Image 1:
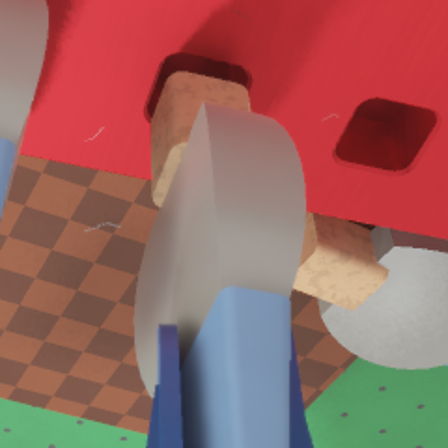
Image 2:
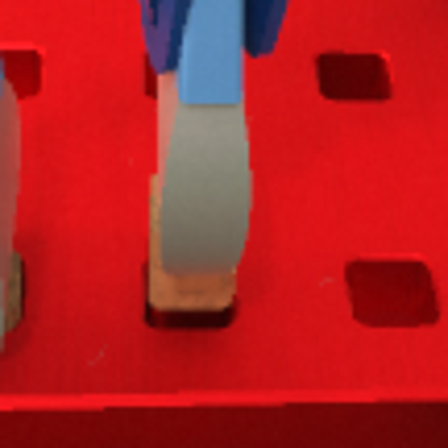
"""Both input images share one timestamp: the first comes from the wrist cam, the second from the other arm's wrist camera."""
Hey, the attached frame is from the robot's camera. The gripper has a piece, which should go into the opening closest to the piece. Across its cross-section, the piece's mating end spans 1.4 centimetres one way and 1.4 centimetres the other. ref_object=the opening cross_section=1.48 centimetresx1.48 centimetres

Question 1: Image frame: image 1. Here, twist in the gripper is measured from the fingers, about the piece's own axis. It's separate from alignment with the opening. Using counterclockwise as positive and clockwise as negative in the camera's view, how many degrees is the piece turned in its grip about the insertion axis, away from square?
-15.5°
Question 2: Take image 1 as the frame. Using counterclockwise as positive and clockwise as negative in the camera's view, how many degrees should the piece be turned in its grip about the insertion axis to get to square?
+15.5°
